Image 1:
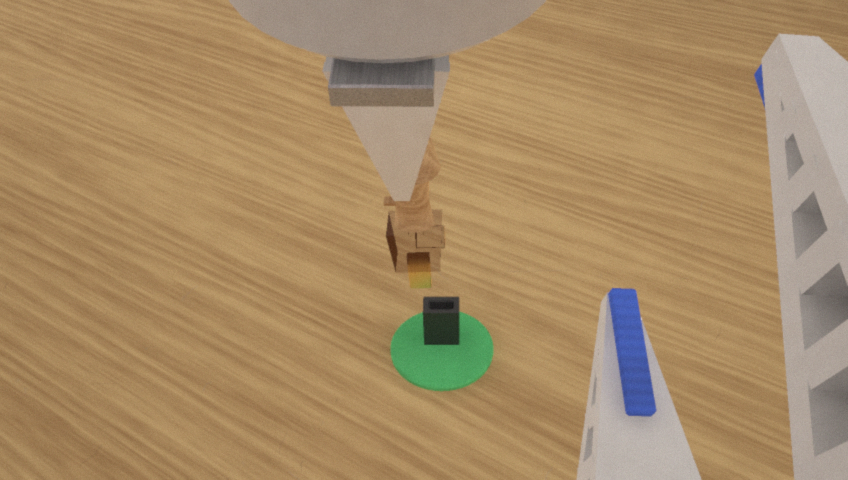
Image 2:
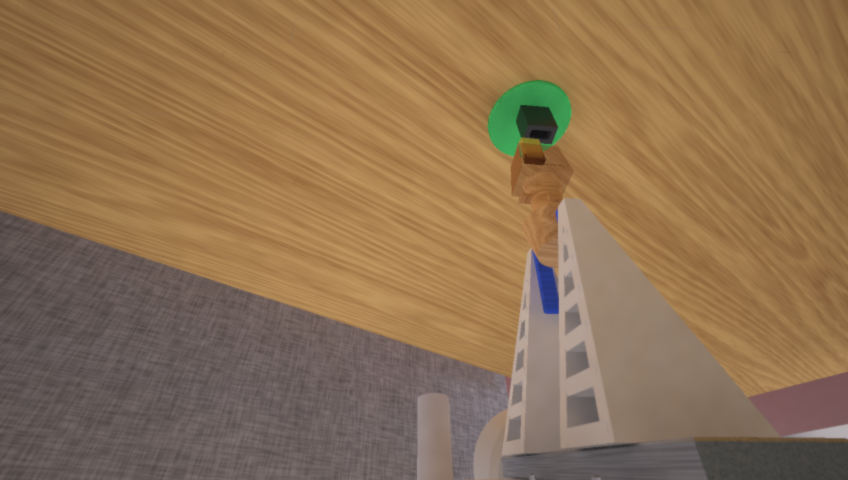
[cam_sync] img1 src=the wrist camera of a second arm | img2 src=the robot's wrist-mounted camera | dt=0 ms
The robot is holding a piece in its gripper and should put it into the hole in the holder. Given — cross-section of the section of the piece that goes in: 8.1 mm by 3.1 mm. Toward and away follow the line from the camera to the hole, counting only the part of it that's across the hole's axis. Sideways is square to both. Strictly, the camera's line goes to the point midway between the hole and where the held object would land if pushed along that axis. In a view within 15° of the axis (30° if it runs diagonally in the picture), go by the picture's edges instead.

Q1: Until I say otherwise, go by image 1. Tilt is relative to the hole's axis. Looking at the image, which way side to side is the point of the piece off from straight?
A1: Right
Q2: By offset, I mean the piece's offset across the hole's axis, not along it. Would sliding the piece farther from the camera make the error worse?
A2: Yes
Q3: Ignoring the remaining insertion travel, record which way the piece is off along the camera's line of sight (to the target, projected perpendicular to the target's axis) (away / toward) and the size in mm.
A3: Away, 1.8 mm
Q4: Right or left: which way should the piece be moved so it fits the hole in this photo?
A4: right
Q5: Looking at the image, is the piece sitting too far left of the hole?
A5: Yes
